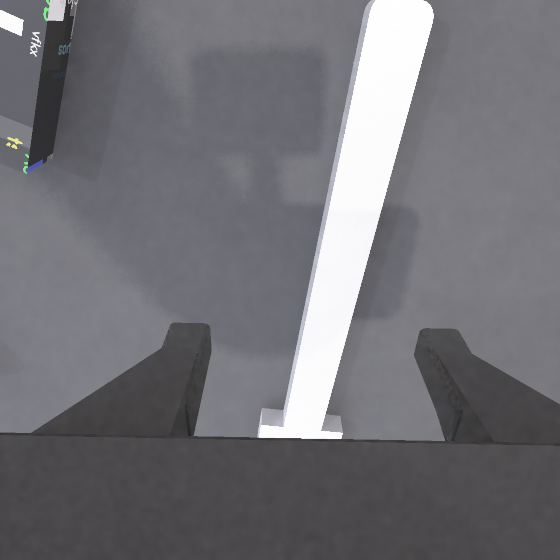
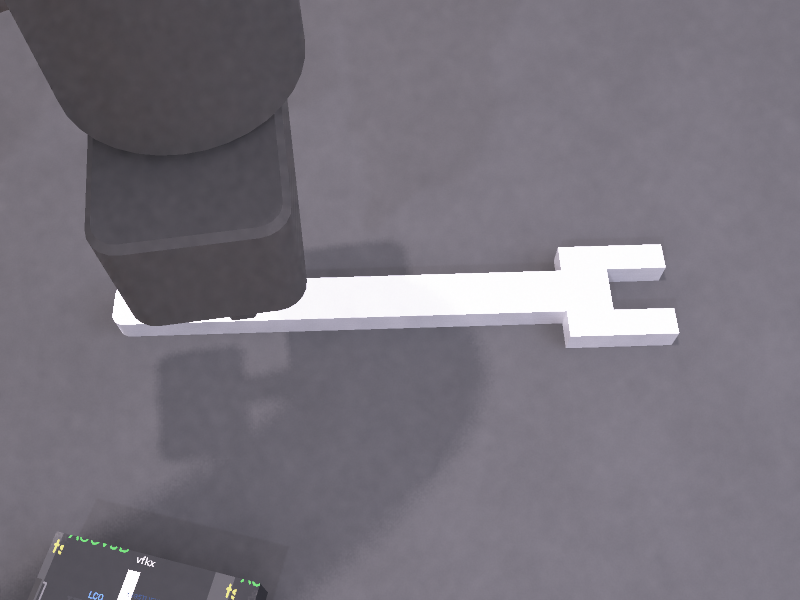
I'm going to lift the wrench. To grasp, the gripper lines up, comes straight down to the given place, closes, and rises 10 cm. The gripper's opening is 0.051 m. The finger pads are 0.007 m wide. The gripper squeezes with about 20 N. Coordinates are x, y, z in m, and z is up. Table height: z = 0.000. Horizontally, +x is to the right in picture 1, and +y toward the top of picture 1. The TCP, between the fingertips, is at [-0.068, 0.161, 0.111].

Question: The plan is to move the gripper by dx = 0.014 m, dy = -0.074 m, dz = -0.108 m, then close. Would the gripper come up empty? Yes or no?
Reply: No

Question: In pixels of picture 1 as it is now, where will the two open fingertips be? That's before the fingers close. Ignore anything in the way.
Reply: [274, 322] and [366, 324]
